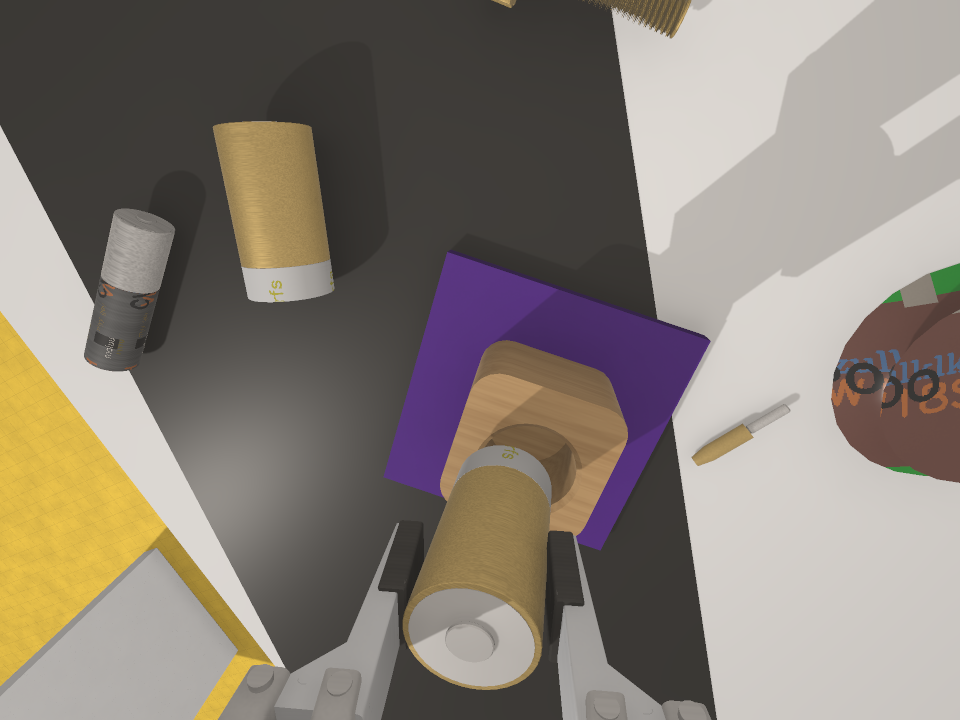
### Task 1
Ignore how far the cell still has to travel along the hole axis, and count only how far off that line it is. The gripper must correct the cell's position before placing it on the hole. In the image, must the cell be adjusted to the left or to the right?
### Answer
To the right
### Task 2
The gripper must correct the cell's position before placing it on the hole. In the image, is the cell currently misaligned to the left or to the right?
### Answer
To the left
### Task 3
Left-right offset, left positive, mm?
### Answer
7.8 mm
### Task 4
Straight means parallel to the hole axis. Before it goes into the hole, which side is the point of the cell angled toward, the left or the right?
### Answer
It's angled toward the right.
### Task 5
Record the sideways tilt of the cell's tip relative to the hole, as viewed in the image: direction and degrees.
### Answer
Right, 3°
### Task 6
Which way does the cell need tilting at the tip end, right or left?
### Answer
Left
